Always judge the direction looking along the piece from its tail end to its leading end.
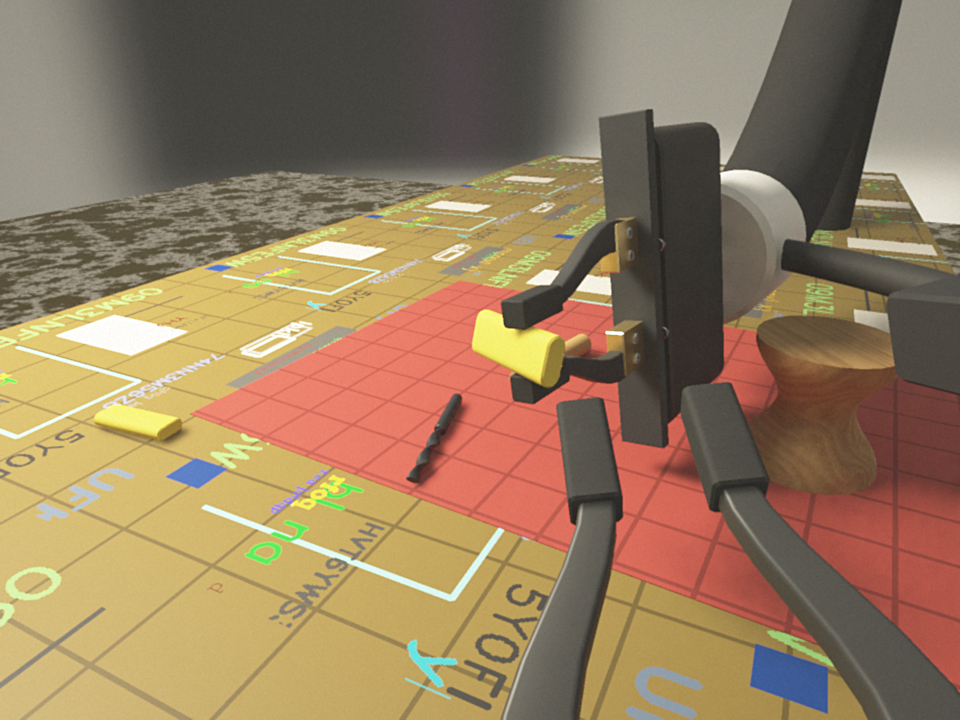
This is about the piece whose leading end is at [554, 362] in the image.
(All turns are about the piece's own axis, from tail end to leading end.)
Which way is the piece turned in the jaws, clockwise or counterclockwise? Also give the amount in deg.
19° counterclockwise
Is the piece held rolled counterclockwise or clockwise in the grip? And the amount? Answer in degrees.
19° counterclockwise
